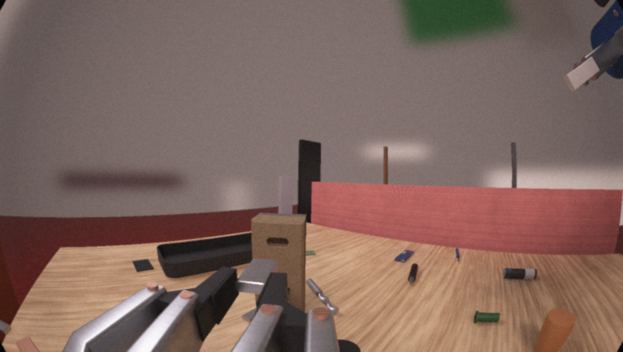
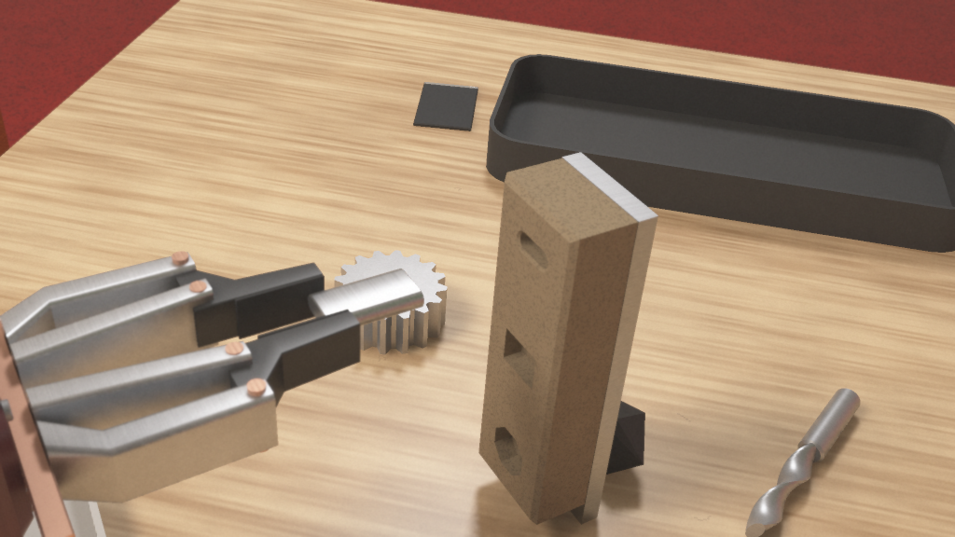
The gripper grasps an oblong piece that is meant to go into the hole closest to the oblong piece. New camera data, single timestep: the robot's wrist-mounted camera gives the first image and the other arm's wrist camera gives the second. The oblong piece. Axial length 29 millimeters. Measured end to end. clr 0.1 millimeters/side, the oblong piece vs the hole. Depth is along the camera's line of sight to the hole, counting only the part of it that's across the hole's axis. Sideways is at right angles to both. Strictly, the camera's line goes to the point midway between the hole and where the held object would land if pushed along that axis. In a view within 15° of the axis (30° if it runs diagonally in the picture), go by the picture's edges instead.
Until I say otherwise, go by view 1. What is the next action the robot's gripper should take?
It's lined up and straight, so push it straight in.

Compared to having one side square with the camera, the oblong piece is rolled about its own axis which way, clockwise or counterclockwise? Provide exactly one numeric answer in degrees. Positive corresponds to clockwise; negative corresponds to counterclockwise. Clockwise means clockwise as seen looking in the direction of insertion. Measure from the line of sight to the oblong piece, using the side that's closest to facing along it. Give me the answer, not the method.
-28.9
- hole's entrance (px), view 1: (277, 242)
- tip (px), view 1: (265, 263)
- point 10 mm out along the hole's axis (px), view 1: (275, 246)
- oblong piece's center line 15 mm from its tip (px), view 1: (258, 275)
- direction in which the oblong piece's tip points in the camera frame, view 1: [0.02, 0.00, 1.00]
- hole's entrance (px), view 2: (532, 251)
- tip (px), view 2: (412, 287)
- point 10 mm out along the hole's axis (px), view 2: (503, 259)
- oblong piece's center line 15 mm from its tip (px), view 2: (364, 301)
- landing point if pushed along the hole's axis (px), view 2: (532, 251)
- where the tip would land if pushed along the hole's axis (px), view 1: (277, 242)
